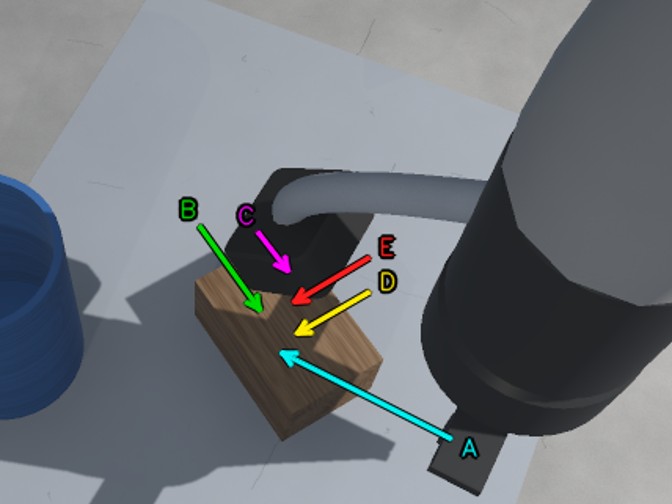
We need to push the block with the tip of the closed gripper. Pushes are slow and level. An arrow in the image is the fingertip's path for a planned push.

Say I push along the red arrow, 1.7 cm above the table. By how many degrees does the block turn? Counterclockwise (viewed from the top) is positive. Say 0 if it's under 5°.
14

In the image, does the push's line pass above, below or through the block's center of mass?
Above it

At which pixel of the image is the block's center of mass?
(284, 335)

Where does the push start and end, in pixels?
From (368, 258) to (294, 301)
